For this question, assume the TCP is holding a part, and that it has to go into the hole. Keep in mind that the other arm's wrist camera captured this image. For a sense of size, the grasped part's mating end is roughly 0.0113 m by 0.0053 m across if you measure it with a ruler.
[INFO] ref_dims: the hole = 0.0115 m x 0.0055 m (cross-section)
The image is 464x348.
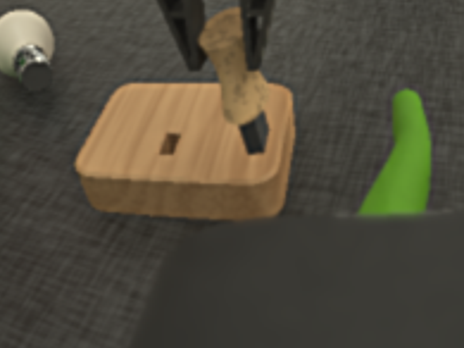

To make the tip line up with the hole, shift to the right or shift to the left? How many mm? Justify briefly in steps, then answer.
Tip at (259, 142), hole at (169, 143)
Gap along the axis ≈ 16.9 mm
Pushed straight in, it lands at (265, 182)
Its miss has a component of 84.8 px to the right
Scale that way ≈ 2.94 px/mm
Offset = 84.8 / 2.94 = 28.8 mm
Final answer: 28.8 mm left
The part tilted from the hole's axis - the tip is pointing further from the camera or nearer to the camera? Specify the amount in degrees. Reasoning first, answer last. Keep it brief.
If it were straight, the part would be seen about 50° from end-on
It's seen about 53° from end-on
Its tail end leans 53 - 50 = 3° further from the camera, so its tip points nearer to the camera
Final answer: 3° nearer
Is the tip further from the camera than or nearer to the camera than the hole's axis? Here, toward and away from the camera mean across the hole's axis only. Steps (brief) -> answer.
Tip at (259, 142), hole at (169, 143)
Gap along the axis ≈ 16.9 mm
Pushed straight in, it lands at (265, 182)
Its miss has a component of 58.2 px nearer to the camera
Scale that way ≈ 1.94 px/mm
Offset = 58.2 / 1.94 = 30.0 mm
Final answer: nearer
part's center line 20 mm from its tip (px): (242, 88)
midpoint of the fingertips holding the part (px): (227, 62)
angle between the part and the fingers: 10°
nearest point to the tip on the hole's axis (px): (159, 104)
